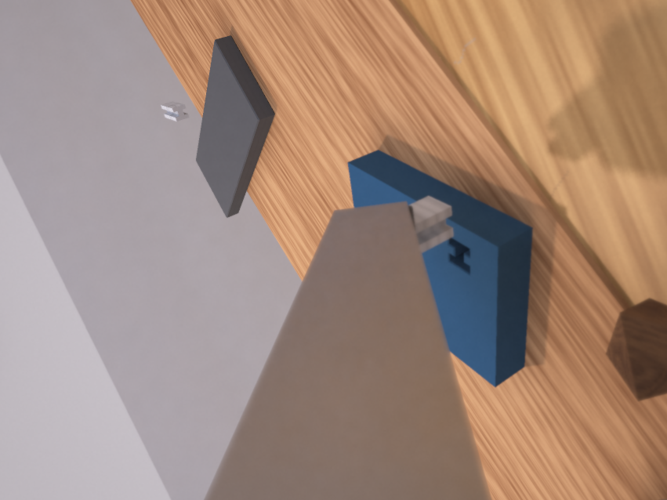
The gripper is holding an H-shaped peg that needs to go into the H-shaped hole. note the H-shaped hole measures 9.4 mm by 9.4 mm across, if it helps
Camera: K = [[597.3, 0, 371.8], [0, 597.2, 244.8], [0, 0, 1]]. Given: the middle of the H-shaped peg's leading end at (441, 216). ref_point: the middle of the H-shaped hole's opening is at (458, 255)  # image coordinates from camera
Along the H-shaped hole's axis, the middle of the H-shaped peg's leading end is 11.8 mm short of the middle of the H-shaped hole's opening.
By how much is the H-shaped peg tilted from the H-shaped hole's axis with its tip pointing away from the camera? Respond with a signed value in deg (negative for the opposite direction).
0

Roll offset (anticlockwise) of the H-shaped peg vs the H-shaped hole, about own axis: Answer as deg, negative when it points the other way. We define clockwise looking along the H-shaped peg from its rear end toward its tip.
3

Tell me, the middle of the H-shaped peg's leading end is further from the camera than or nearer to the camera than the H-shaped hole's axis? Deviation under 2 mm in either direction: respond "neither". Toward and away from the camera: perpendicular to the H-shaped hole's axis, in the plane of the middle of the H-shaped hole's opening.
nearer

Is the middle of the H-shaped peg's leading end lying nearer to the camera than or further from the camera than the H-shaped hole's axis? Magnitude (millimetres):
19.8 mm nearer
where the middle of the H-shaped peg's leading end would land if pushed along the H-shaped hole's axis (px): (472, 200)

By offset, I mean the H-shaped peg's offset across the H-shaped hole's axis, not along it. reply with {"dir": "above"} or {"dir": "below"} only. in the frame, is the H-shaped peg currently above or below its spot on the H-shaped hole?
{"dir": "above"}

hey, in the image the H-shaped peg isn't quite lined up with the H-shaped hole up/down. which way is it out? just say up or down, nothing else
up

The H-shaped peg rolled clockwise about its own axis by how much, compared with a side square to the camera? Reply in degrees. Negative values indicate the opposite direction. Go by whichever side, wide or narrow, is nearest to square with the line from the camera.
36
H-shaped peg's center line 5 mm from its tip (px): (426, 223)
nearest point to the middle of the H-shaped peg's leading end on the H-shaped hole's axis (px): (429, 271)
